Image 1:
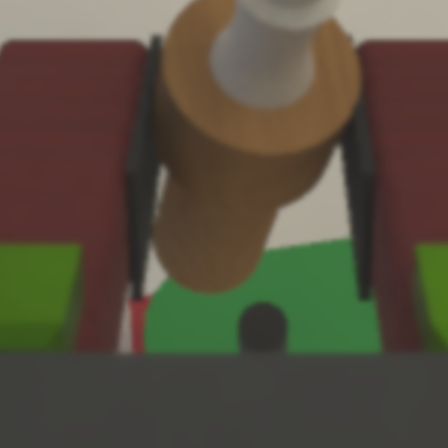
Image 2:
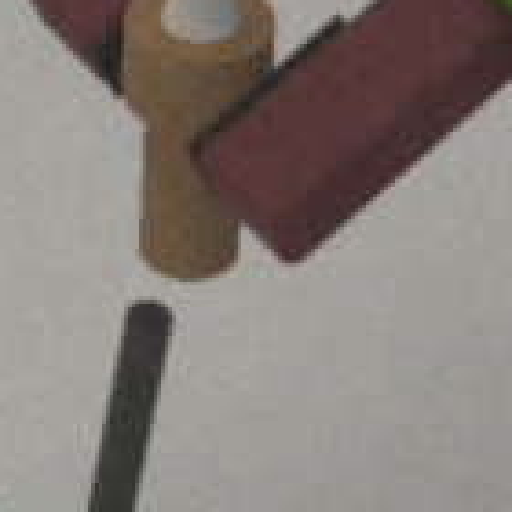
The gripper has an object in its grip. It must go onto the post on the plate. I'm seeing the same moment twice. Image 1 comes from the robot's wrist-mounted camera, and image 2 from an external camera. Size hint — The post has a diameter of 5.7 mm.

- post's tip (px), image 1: x=262, y=326
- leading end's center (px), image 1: x=207, y=240
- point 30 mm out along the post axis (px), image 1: x=263, y=194
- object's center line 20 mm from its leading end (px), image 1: x=238, y=139
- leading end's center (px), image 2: x=188, y=251
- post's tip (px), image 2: x=149, y=317
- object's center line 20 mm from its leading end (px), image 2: x=195, y=109
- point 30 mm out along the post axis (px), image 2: x=186, y=134
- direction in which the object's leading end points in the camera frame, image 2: [-0.01, 0.80, 0.60]
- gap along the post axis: 17.1 mm
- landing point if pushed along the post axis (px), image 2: x=167, y=354
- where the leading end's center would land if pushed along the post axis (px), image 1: x=212, y=310
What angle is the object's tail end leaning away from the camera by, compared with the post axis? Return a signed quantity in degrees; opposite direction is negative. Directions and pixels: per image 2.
7.0
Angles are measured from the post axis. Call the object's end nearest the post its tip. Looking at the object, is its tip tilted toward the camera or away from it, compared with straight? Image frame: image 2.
toward
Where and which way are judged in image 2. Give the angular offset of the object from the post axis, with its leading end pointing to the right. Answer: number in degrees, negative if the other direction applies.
6.8
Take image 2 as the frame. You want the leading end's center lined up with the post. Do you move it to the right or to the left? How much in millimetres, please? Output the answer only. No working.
2.9 mm left
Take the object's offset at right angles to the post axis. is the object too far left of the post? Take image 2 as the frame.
no
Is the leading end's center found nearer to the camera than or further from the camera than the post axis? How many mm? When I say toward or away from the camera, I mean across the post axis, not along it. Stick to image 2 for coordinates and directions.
5.2 mm nearer
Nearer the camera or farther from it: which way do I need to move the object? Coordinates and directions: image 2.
Farther from it.
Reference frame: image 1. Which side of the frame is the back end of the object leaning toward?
Right
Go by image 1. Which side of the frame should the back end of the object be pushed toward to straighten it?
Left
